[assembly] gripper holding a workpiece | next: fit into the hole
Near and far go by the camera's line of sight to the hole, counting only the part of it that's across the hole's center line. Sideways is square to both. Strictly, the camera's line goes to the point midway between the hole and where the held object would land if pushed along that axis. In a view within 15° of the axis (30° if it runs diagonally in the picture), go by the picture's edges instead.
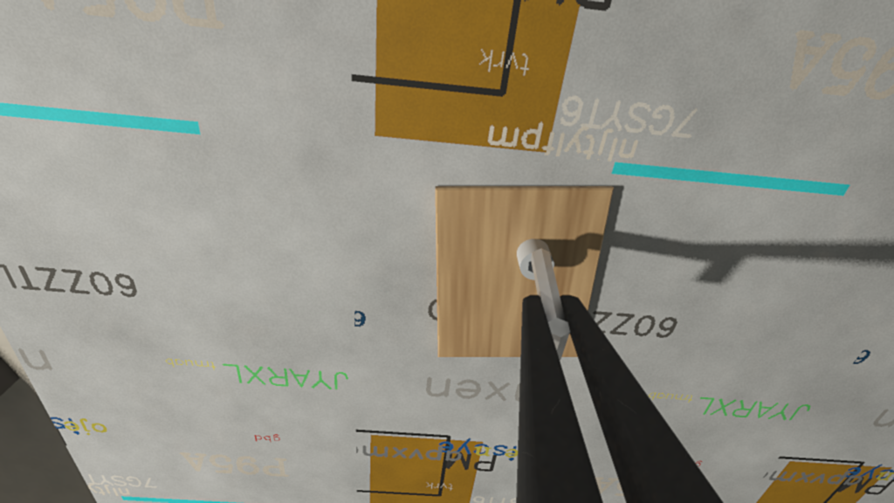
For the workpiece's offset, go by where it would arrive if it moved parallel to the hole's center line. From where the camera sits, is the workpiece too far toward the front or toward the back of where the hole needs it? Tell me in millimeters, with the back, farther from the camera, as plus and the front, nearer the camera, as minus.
-6.0 mm
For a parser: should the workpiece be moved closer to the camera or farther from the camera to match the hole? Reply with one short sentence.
It should be moved farther from the camera.
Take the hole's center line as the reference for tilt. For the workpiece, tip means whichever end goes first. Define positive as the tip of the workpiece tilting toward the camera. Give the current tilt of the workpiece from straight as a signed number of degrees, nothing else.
13
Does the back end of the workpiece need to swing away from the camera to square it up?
No
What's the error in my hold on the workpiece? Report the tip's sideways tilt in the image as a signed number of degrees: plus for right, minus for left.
4°
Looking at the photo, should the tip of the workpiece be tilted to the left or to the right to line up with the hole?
To the left.
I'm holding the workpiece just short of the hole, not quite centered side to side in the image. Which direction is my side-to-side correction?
Leftward.
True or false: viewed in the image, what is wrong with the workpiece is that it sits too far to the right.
True
